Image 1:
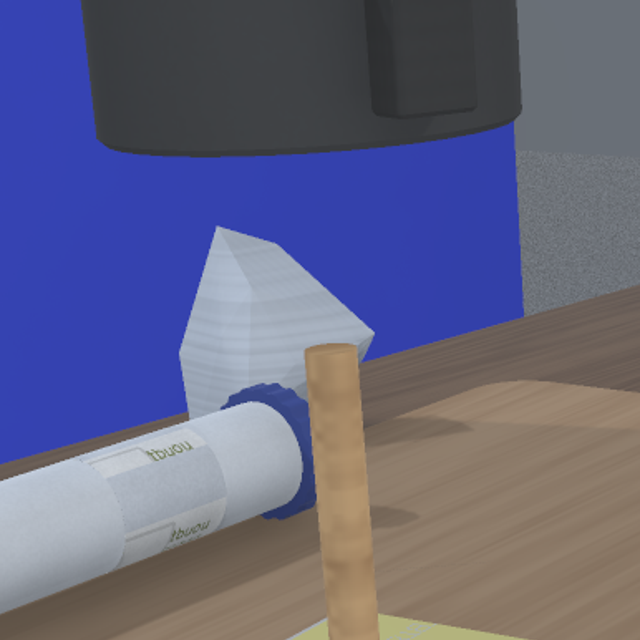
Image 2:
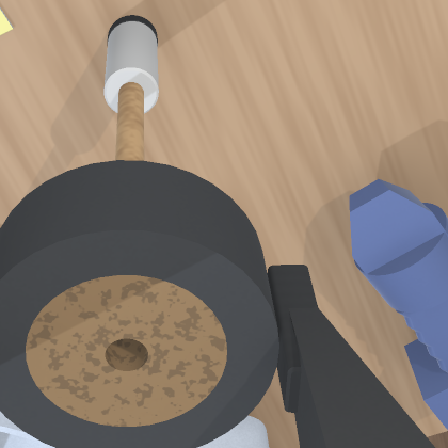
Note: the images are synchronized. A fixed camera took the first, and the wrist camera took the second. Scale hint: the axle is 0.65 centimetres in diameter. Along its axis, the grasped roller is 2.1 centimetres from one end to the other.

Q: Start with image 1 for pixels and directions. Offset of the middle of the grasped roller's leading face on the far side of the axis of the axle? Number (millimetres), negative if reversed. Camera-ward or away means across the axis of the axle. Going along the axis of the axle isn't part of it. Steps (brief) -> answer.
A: Image 1: leading end at (311, 128), axle at (330, 348)
Image 2: leading end at (128, 274), axle at (128, 194)
Let g be the gap along the axis, d the offset away from image 1's camera, and s the offset to the right in image 1
s ≈ 0.0 mm
In image 1 it looks 26.0 mm out along the axis: 0.98 g + 0.21 d = 26.0
In image 2 it looks 0.2 mm across the axis (right is positive): -0.92 d + 0.38 s = 0.2
Solving: g = 26.6 mm, d = -0.2 mm
=> -0.2
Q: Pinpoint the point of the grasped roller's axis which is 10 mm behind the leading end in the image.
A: (304, 41)
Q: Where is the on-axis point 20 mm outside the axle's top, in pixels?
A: (316, 184)
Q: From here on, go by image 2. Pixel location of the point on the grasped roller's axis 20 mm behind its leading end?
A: (126, 350)
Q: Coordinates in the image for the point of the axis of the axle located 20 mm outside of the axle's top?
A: (127, 252)
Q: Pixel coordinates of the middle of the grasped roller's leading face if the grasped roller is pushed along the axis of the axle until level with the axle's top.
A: (129, 195)
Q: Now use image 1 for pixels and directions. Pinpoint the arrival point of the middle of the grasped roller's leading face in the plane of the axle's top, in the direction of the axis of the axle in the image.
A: (330, 349)
